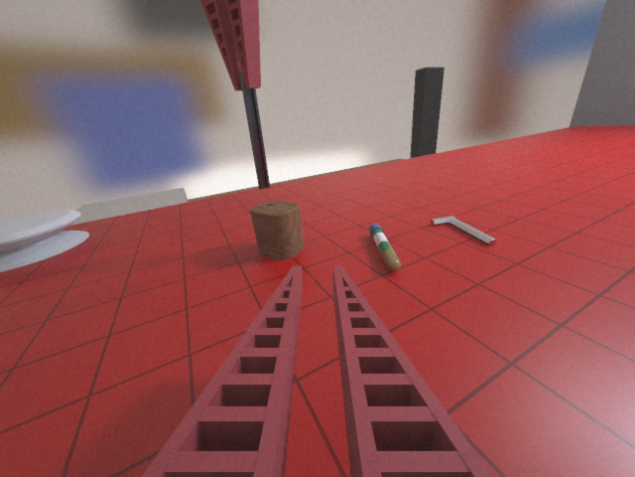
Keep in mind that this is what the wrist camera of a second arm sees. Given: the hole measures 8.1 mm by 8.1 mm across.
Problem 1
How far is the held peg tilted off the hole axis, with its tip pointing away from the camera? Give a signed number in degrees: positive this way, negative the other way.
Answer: 1
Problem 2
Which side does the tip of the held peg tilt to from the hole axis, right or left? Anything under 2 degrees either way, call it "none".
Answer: none
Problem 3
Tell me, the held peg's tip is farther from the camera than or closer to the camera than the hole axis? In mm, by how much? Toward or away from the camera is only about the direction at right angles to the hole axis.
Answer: Hard to tell from this view: probably between 12 mm closer and 1 mm farther. A closer look or another angle would help.
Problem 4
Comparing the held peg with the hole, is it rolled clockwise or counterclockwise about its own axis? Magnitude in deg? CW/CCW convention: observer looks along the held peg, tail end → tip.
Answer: Unclear from this view: probably between 40 degrees clockwise and 9 degrees counterclockwise. I'd look again from closer, or from another side.
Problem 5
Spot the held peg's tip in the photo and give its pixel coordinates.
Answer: (263, 188)
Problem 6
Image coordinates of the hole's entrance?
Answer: (268, 205)
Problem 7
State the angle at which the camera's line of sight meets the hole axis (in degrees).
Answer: 74
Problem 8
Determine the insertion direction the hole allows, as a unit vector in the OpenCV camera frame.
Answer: [0.09, 0.90, 0.42]
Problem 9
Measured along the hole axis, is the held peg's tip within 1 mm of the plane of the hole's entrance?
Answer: No
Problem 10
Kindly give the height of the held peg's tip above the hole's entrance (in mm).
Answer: 16
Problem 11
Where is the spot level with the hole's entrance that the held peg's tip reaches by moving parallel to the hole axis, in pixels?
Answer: (267, 206)
